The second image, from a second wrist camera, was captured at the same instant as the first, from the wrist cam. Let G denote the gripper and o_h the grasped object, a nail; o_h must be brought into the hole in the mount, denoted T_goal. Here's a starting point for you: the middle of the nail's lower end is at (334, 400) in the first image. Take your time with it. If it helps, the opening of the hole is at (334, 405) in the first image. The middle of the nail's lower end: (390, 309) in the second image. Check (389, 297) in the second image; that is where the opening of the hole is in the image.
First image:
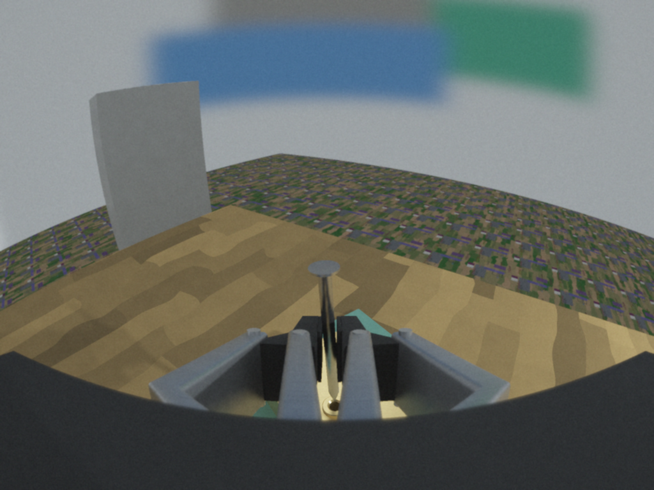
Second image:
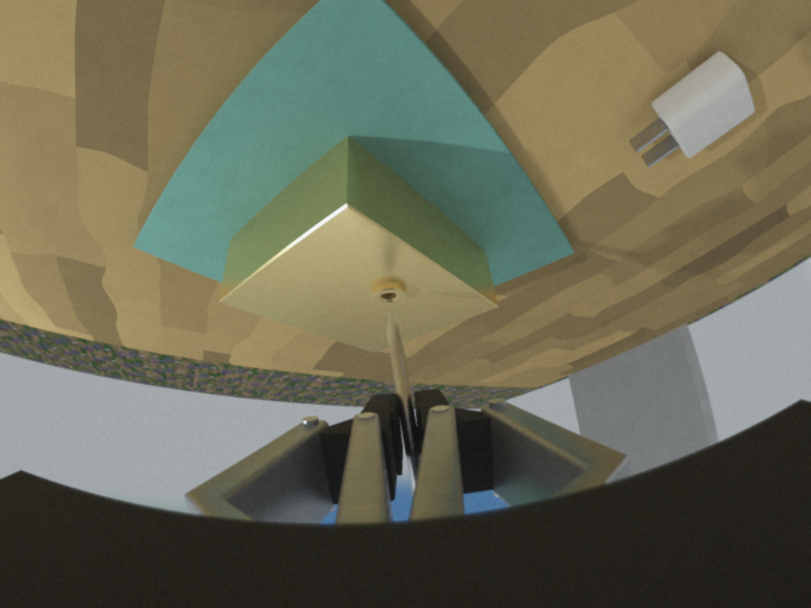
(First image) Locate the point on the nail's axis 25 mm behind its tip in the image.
(331, 369)
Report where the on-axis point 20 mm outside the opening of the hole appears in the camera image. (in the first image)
(335, 384)
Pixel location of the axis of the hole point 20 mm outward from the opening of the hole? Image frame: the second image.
(393, 346)
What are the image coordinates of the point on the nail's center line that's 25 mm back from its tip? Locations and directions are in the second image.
(400, 373)
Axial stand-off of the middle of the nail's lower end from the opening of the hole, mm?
5 mm
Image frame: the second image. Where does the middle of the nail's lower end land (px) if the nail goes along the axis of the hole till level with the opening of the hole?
(389, 297)
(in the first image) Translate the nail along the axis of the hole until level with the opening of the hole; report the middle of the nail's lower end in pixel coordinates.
(334, 405)
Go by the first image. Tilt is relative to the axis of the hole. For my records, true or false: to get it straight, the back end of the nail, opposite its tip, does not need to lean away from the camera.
True
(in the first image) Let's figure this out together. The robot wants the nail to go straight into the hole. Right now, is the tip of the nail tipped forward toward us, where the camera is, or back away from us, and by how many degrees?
Forward toward us, 5 degrees.
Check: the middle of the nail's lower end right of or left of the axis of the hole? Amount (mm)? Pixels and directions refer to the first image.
0 mm
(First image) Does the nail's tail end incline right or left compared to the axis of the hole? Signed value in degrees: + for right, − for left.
-4
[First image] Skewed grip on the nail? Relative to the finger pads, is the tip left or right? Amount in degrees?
right, 3°
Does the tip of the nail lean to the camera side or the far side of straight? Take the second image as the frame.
It leans to the camera side, by 5°.
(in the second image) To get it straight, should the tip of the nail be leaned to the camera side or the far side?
Lean it 5° to the far side.
